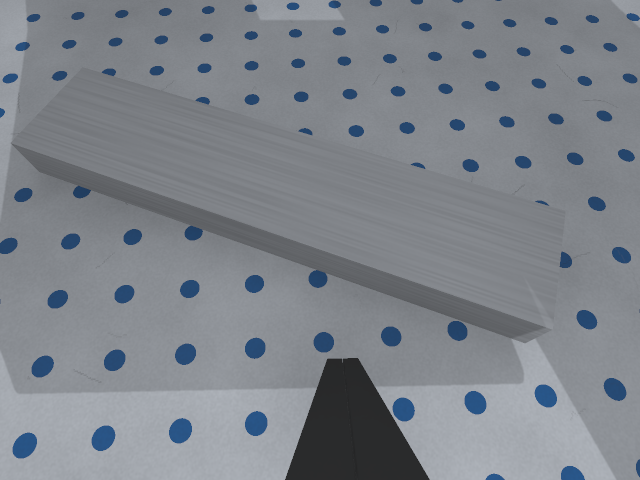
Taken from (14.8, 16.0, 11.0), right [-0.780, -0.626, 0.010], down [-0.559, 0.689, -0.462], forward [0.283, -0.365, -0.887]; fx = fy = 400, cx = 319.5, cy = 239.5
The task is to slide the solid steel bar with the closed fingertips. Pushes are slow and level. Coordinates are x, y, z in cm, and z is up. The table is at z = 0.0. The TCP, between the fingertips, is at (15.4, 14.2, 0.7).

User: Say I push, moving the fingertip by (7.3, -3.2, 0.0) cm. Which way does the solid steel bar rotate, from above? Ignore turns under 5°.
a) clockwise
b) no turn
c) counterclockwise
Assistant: a
